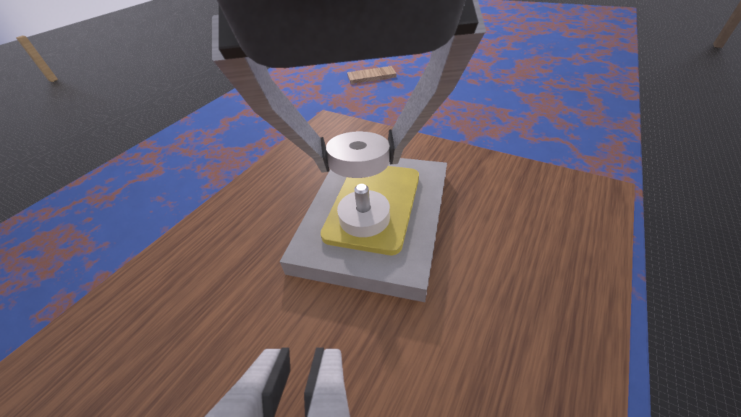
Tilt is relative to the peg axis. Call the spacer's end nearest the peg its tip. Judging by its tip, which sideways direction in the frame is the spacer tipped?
Left
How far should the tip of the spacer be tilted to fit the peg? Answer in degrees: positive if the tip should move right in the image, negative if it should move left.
+3°
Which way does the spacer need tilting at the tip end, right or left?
Right
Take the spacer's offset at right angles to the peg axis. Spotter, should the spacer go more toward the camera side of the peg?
No
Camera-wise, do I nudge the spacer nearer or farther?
farther
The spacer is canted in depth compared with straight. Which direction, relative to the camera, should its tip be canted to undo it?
Away from the camera
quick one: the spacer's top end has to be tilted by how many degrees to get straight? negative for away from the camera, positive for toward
+6°
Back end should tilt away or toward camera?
toward
